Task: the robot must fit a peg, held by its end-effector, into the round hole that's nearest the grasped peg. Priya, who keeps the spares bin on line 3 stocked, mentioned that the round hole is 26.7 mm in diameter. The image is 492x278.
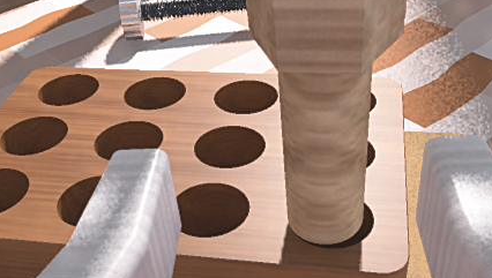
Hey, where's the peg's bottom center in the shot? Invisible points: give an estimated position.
(324, 219)
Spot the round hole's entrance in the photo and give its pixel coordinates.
(330, 218)
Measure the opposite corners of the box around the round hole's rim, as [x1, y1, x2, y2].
[288, 190, 373, 248]
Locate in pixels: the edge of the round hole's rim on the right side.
(374, 219)
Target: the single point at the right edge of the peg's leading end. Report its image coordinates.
(356, 220)
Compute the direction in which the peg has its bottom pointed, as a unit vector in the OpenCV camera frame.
[0.10, 0.72, 0.69]
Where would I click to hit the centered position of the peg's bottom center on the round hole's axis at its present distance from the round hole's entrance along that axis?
(331, 215)
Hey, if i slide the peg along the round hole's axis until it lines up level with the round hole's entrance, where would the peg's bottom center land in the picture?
(324, 221)
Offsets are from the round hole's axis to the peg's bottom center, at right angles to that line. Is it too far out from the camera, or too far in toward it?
Too far in toward the camera, 1.8 mm.
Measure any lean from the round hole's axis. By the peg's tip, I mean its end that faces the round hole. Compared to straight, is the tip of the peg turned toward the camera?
No
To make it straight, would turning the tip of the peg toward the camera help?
Yes
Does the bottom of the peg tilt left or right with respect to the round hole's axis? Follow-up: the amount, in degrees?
Right, 1 deg
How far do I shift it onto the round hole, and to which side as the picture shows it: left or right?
1.9 mm to the right
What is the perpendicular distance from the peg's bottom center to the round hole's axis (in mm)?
2.6 mm
